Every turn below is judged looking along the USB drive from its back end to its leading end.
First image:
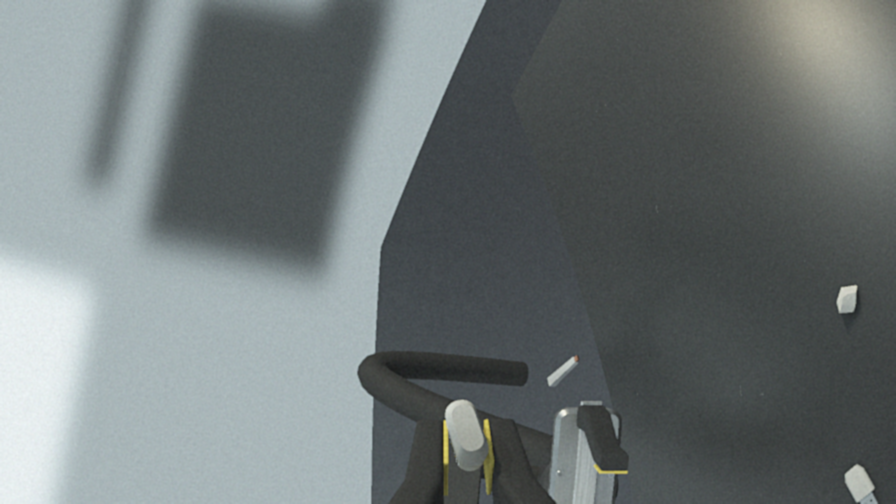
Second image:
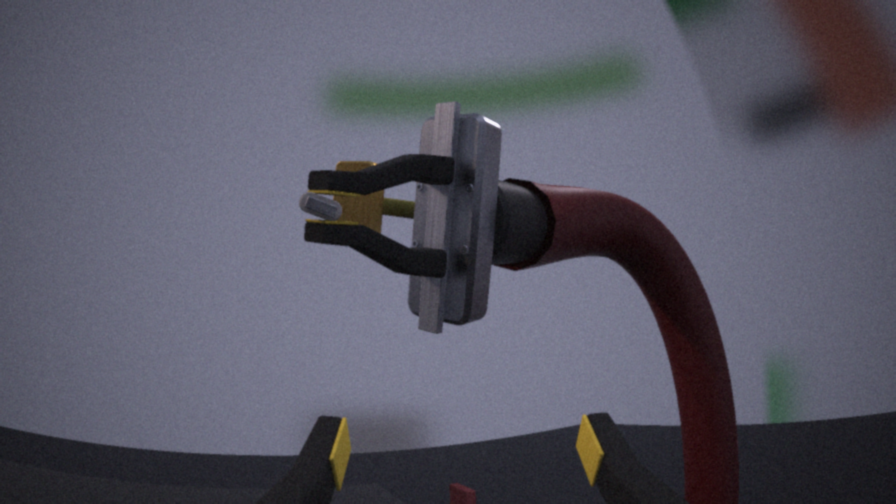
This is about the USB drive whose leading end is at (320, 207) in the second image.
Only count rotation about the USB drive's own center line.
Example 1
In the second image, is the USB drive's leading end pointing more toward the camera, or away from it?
Toward

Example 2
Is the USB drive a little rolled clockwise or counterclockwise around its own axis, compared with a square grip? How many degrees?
Counterclockwise, 17 degrees
